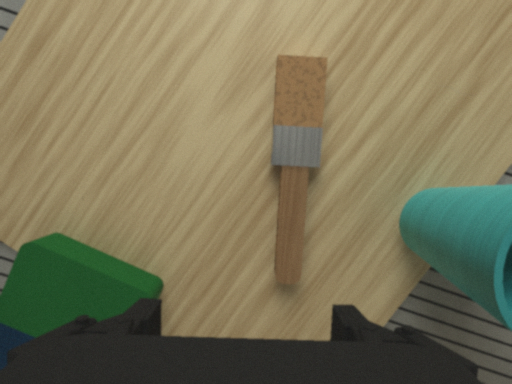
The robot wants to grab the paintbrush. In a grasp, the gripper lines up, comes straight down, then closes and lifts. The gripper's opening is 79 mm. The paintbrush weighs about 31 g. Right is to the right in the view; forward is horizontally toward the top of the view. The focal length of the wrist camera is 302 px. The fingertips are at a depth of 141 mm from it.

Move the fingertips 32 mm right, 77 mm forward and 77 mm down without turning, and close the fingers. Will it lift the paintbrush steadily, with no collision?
Yes

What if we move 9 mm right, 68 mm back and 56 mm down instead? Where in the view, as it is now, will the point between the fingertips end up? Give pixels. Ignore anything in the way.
(261, 375)

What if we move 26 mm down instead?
(247, 299)
